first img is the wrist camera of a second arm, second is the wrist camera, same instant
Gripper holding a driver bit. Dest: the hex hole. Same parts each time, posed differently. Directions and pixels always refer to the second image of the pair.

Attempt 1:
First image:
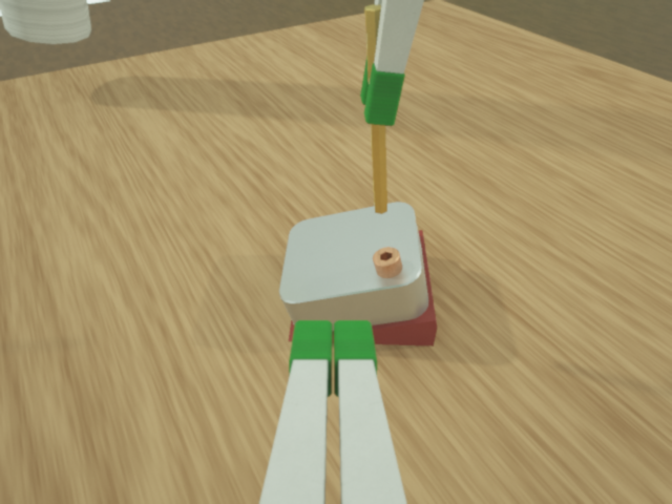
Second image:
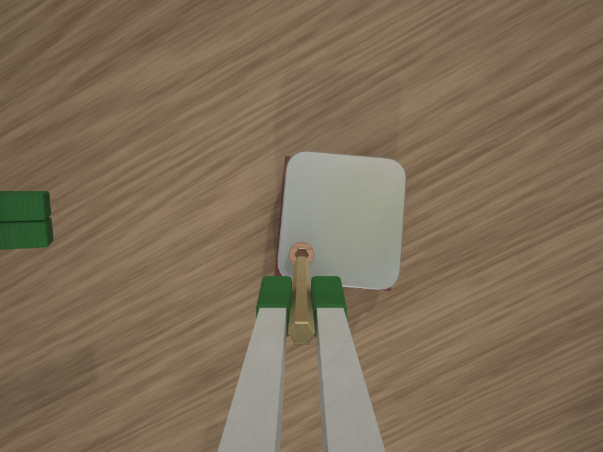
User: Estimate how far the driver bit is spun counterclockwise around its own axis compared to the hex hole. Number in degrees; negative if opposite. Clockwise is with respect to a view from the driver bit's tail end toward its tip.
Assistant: +5
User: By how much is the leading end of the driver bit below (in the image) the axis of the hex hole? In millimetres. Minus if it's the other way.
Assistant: +2.9
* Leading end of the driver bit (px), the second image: (301,262)
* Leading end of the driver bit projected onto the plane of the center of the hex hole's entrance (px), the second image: (300,260)
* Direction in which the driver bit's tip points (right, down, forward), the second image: [0.00, -0.11, 0.99]
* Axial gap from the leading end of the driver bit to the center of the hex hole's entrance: 24.8 mm

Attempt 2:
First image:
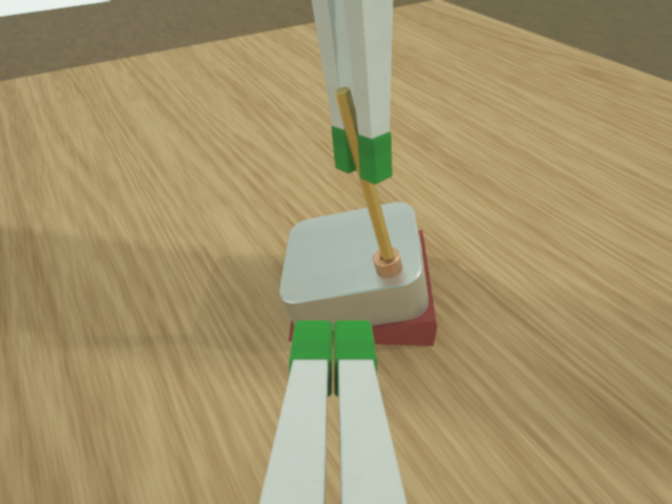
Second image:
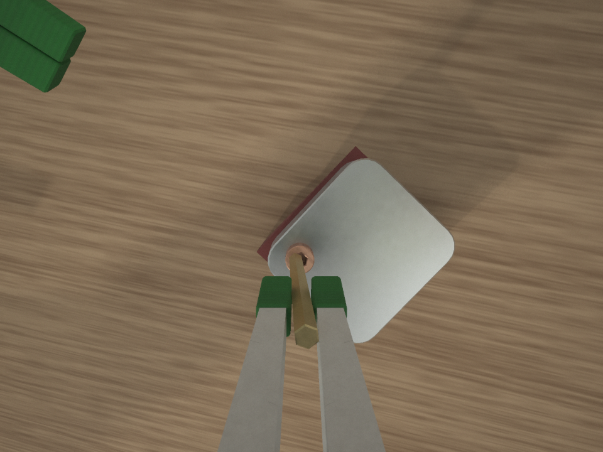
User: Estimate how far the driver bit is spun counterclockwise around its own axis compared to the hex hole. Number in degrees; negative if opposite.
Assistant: +20
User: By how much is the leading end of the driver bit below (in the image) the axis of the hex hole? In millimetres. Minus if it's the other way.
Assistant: -0.4
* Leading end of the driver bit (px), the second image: (295,259)
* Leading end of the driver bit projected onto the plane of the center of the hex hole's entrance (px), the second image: (295,259)
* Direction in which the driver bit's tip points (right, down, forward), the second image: [-0.05, -0.13, 0.99]
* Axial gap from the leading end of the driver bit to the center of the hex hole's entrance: 0.9 mm

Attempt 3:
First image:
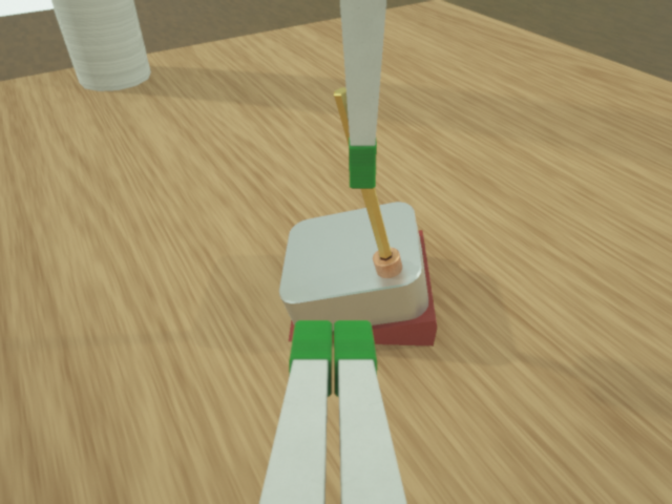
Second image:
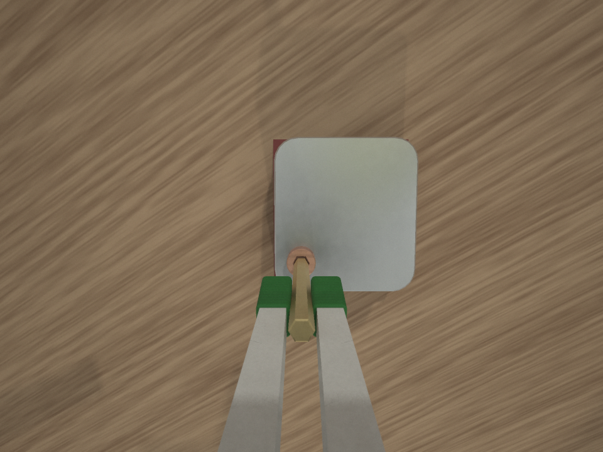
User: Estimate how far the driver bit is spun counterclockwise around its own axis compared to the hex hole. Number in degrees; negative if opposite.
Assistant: 0
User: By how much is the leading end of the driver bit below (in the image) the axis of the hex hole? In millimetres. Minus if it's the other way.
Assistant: +0.2
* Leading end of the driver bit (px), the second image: (301,264)
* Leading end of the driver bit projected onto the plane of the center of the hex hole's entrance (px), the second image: (301,263)
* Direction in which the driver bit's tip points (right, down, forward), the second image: [0.00, -0.09, 1.00]
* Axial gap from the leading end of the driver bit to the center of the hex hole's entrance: 0.7 mm
